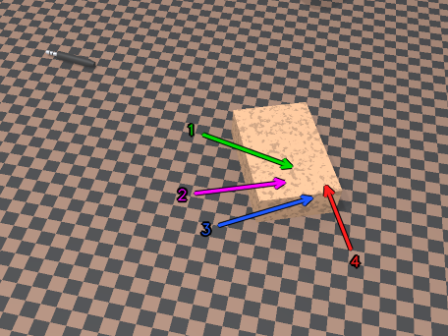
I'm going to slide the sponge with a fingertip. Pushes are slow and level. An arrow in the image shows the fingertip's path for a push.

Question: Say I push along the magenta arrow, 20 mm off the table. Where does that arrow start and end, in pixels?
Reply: From (195, 193) to (283, 182)

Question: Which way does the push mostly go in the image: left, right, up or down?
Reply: right

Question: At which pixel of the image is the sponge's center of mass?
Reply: (282, 159)

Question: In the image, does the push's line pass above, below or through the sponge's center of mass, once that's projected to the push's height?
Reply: Below it

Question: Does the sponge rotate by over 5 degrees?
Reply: Yes.
